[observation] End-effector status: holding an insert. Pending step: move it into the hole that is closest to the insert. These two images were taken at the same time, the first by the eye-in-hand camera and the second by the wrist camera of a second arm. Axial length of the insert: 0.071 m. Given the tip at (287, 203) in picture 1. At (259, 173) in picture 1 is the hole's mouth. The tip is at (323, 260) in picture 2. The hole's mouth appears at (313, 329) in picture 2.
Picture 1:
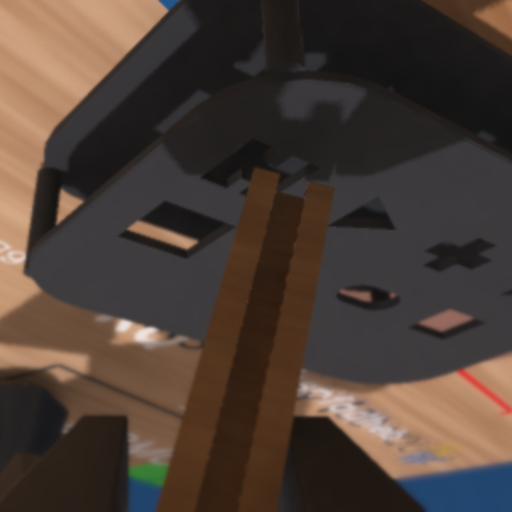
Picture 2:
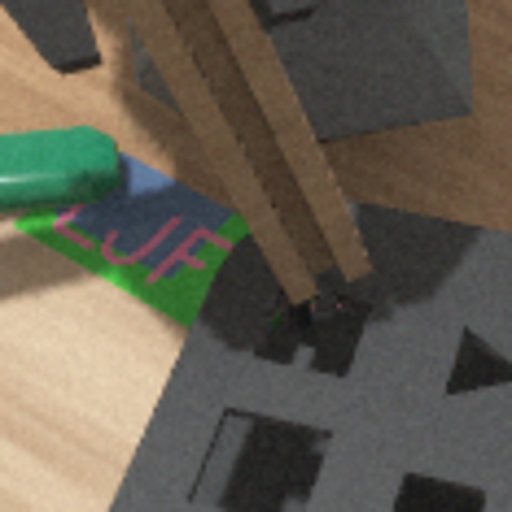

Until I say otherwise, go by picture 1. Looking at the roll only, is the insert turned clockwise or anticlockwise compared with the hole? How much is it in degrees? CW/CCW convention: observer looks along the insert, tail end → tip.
Anticlockwise, 32°
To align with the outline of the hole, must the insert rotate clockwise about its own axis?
Yes
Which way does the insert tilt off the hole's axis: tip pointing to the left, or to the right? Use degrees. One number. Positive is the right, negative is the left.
14
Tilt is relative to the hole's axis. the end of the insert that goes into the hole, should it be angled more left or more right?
left
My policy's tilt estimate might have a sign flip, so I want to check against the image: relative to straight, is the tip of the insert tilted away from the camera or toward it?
The tip is tilted away from the camera.
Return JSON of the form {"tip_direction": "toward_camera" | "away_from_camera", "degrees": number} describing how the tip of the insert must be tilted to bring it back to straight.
{"tip_direction": "toward_camera", "degrees": 12}
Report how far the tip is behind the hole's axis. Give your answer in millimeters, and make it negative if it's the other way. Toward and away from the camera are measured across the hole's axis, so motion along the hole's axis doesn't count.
-4
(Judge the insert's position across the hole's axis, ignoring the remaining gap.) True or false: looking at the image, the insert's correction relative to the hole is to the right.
False
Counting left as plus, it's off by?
-4 mm
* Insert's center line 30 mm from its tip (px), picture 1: (239, 408)
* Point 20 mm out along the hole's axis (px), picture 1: (267, 304)
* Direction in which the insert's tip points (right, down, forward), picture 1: [0.26, -0.65, 0.72]
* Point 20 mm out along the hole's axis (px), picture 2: (302, 221)
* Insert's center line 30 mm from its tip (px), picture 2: (220, 60)
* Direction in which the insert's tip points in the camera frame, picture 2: [0.29, 0.51, 0.81]
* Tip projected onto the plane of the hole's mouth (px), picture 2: (326, 298)
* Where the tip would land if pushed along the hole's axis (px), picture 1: (283, 157)
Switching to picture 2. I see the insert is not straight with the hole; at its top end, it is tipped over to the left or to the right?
It is tipped to the left.
